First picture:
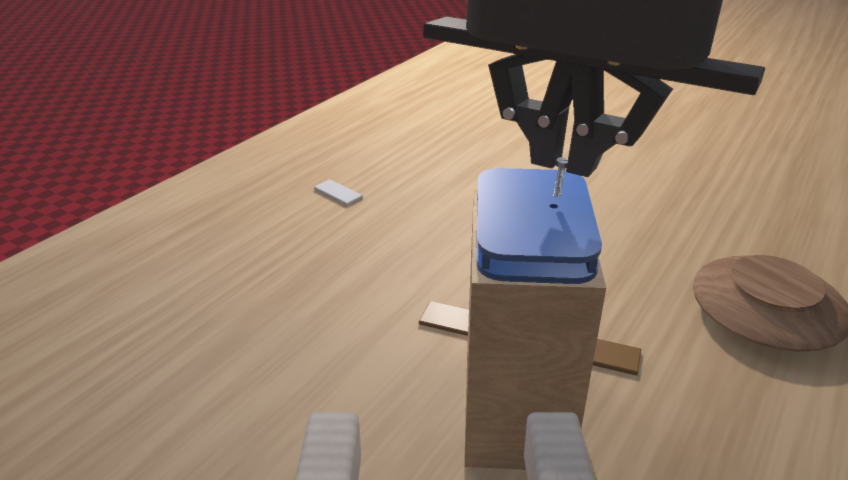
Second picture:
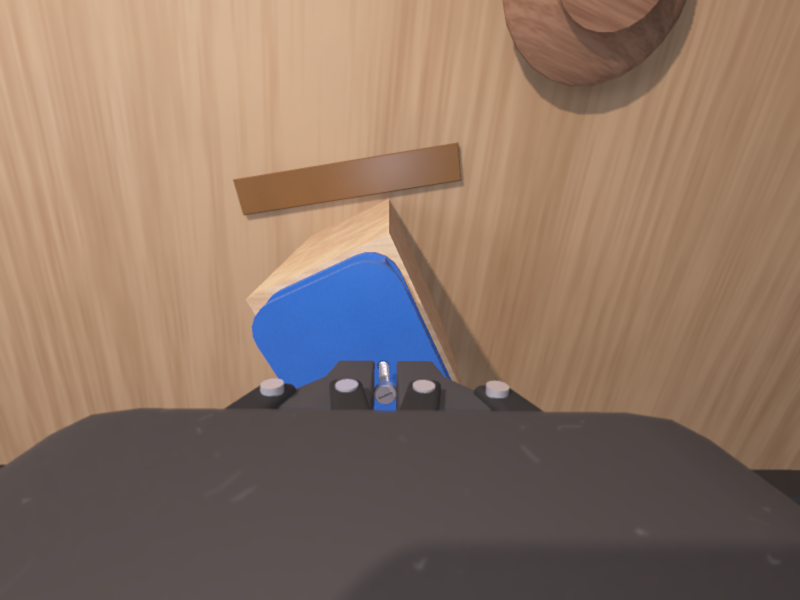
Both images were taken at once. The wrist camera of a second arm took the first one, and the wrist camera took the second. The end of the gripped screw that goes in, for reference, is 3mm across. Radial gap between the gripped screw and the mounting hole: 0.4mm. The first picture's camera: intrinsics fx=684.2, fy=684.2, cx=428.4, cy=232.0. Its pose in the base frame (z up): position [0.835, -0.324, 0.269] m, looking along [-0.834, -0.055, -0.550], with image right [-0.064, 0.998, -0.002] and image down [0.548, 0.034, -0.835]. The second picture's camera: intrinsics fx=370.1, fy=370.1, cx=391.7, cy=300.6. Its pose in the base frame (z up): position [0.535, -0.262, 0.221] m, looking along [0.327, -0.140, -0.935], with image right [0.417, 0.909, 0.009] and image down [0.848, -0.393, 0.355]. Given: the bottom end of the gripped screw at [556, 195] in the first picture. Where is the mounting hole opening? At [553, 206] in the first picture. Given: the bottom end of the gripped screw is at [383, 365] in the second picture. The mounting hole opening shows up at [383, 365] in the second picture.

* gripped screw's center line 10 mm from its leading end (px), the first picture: [560, 173]
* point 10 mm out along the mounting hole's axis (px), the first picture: [556, 185]
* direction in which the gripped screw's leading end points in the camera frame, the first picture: [-0.06, 0.85, 0.52]
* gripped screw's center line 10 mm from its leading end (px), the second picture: [384, 383]
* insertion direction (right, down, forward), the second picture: [-0.01, -0.36, 0.93]
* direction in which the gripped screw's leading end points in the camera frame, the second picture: [-0.05, -0.30, 0.95]
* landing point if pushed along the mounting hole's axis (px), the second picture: [383, 359]
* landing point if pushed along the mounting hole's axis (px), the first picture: [555, 203]

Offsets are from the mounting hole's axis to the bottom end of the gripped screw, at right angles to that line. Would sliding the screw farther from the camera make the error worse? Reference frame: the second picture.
No

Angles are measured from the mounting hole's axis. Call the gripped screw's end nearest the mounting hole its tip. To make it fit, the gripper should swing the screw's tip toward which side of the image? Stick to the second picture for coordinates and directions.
Right

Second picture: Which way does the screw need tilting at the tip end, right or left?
Right

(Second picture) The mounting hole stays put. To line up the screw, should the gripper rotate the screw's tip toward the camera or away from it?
Rotate the tip 4° toward the camera.

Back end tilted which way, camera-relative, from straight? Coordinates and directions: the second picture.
Toward the camera.
